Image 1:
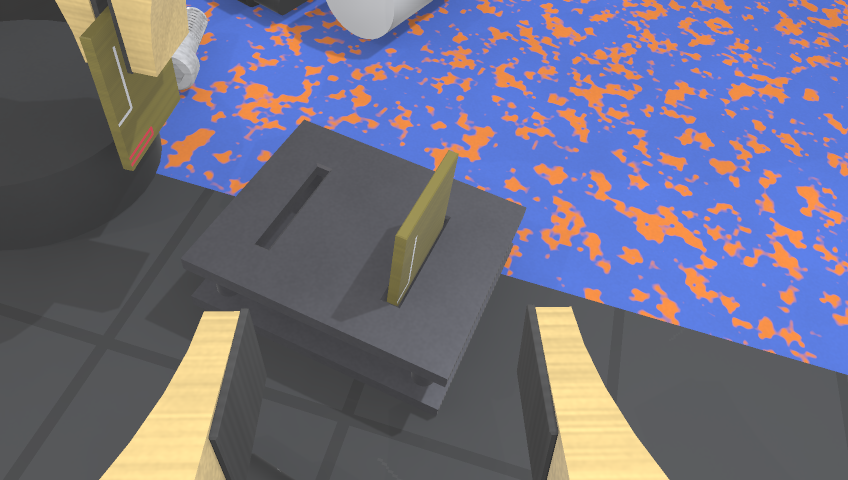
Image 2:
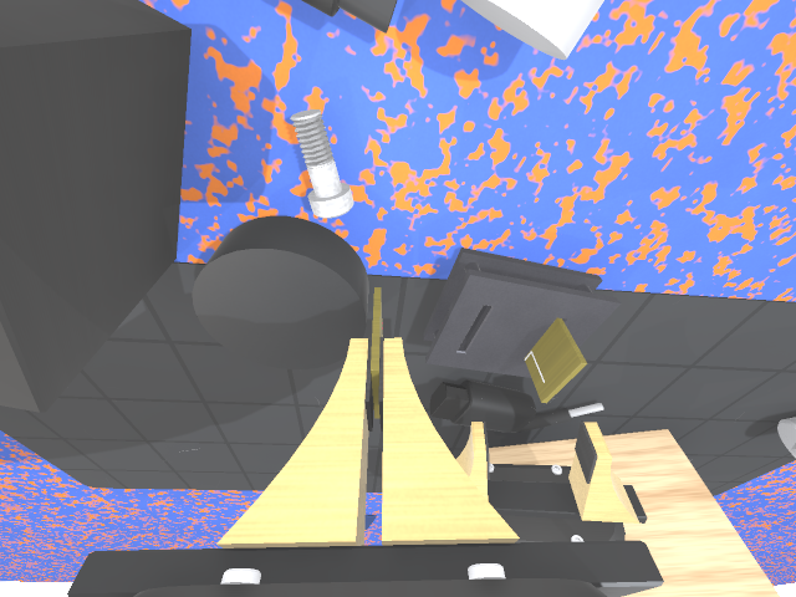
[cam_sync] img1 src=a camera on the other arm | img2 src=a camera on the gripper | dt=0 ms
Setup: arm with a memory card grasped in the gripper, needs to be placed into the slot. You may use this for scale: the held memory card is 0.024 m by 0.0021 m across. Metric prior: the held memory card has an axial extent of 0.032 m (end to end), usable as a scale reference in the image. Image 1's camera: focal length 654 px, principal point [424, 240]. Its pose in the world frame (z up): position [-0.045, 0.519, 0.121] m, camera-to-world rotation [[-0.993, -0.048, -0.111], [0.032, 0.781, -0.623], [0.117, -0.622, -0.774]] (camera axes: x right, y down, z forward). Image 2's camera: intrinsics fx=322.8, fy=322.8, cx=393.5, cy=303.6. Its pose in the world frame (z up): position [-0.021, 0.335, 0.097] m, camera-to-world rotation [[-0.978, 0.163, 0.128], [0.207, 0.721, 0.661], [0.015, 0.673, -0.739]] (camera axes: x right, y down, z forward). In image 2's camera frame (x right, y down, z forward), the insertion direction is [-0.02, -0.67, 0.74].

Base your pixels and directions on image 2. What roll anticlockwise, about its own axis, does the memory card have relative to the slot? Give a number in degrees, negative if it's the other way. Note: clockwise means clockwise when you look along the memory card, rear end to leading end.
14
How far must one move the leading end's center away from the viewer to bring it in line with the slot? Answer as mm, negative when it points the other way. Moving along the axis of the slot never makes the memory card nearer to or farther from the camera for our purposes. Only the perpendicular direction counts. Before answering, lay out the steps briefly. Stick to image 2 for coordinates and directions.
Image 2: leading end at [378, 314], slot at [473, 330]
Image 1: leading end at [153, 133], slot at [294, 204]
Let g be the gap along the axis, d the offset away from image 2's camera, and s the offset to the right in image 2
s ≈ -32.6 mm
In image 2 it looks -13.1 mm out along the axis: 0.75 g + 0.65 d + 0.12 s = -13.1
In image 1 it looks 16.8 mm out along the axis: 0.66 g - 0.74 d - 0.13 s = 16.8
Solving: g = 1.4 mm, d = -15.7 mm
Answer: 15.7
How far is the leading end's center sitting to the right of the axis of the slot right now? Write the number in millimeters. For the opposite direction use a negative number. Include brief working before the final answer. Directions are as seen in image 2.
Leading end at [378, 314], slot at [473, 330]
Gap along the axis ≈ 1.3 mm
Pushed straight in, it lands at [379, 311]
Its miss has a component of 91.5 px to the left
Scale that way ≈ 2.81 px/mm
Offset = 91.5 / 2.81 = 32.6 mm
Answer: -32.6
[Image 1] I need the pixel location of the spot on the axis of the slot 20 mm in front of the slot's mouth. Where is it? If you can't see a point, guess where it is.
[290, 132]
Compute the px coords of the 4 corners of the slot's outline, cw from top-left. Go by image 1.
[317, 164], [329, 169], [268, 248], [254, 242]
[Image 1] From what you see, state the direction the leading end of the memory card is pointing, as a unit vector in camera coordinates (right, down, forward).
[-0.12, 0.62, 0.77]
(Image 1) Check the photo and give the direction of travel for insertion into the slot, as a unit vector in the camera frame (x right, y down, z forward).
[-0.12, 0.62, 0.77]
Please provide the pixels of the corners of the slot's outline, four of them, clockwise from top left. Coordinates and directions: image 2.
[484, 306], [492, 307], [465, 352], [457, 351]
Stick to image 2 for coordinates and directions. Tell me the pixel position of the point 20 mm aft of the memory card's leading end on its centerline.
[377, 360]
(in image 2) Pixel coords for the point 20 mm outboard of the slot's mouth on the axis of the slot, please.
[486, 376]
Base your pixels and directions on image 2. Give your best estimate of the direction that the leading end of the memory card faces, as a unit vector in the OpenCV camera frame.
[-0.02, -0.67, 0.74]
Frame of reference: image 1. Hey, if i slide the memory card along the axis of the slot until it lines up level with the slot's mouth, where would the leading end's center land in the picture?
[154, 137]
